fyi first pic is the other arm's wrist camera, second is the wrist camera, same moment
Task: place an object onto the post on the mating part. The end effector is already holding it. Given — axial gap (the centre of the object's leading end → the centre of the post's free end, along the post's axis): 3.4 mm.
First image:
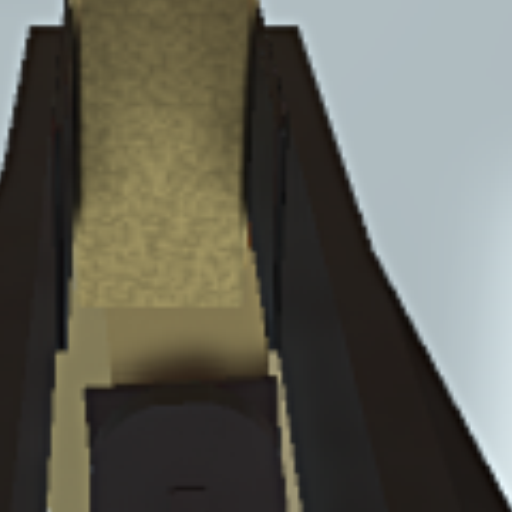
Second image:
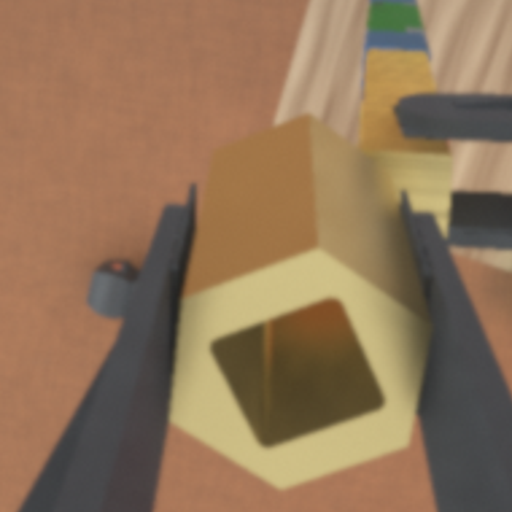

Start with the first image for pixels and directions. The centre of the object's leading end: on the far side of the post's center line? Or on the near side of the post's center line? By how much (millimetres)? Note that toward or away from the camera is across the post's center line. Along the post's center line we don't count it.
Far side, 13.9 mm

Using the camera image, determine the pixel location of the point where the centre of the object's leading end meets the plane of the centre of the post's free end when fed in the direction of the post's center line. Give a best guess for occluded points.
(165, 150)

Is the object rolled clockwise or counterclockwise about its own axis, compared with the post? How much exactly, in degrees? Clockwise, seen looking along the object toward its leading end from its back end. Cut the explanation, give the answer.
Counterclockwise, 25°

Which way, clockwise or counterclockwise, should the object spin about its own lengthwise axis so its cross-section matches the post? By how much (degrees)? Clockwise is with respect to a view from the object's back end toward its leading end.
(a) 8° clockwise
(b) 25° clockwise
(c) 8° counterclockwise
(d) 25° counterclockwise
b

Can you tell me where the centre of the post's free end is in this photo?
(158, 252)

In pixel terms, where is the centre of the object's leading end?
(165, 183)

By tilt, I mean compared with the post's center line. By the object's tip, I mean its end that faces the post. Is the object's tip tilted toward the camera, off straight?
No.

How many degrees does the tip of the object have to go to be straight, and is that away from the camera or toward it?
6°, toward the camera

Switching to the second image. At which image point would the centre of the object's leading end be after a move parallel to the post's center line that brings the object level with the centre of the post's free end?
(297, 197)

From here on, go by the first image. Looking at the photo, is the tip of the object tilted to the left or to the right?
To the left.

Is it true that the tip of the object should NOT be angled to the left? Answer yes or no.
yes

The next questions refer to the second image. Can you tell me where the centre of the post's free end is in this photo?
(401, 197)

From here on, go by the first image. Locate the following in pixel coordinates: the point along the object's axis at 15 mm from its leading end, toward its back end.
(175, 330)

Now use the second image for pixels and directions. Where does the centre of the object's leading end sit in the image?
(295, 206)

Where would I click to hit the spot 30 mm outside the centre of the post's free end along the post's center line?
(407, 297)

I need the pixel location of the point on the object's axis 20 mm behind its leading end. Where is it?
(296, 281)
